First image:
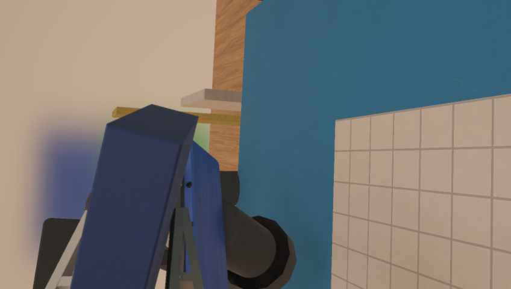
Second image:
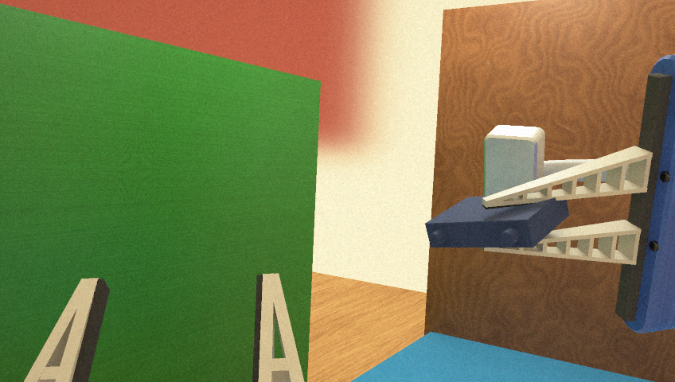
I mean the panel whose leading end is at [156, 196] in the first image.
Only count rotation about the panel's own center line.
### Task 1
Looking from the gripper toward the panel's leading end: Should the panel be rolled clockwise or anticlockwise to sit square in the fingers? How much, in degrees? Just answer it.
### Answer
anticlockwise, 16°
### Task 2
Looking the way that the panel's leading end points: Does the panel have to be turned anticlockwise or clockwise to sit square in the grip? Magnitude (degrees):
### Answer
anticlockwise, 16°
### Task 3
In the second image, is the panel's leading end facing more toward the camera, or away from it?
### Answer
toward
